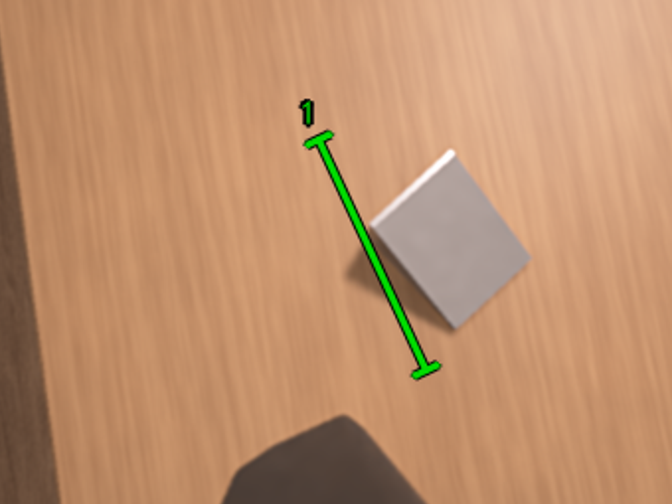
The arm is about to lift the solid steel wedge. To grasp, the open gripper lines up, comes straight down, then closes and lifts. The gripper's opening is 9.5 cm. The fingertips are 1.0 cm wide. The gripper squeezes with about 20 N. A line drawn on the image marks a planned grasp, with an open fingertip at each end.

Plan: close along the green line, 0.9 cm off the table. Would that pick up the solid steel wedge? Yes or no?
No
